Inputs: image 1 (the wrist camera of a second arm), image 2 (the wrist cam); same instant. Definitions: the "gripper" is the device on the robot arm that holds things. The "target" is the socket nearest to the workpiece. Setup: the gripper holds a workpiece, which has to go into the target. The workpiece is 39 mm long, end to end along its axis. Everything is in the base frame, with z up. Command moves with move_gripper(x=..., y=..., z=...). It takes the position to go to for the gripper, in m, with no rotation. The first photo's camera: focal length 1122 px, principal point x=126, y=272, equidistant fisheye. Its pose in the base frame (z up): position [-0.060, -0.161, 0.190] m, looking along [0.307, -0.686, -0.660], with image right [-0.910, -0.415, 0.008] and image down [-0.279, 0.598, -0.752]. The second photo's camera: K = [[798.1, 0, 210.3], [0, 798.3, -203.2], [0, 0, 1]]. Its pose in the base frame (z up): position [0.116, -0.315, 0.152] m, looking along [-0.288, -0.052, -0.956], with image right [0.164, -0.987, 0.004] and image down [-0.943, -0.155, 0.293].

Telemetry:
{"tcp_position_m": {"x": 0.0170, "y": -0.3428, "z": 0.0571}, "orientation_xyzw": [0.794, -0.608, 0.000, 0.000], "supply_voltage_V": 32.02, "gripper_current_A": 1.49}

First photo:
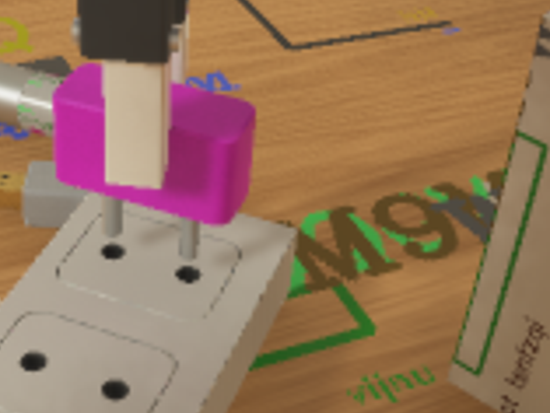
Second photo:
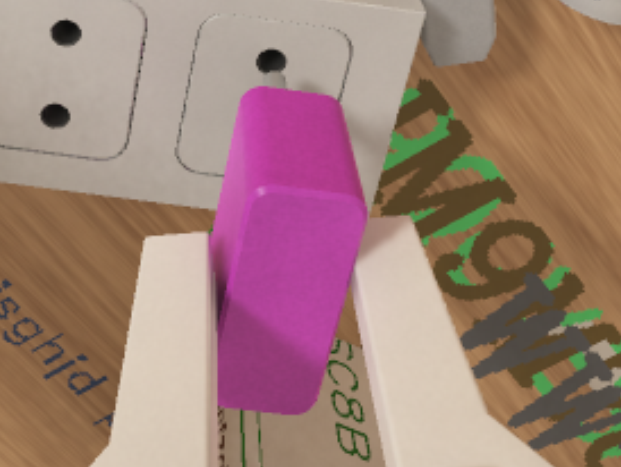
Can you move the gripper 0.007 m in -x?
move_gripper(x=0.0100, y=-0.3428, z=0.0571)
